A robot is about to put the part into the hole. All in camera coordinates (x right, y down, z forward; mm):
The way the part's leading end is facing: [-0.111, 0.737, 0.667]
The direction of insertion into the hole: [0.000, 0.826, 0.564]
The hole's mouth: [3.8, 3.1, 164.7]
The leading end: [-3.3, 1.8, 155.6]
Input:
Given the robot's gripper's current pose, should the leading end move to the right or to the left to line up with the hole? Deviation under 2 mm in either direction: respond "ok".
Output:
Right
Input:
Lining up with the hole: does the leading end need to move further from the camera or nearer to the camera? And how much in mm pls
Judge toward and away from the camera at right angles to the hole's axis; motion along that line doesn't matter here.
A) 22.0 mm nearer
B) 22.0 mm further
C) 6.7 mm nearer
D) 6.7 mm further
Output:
D
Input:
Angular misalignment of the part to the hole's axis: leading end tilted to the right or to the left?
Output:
Left
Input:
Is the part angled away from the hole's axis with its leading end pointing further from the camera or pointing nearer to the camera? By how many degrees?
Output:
Further, 7.8 deg
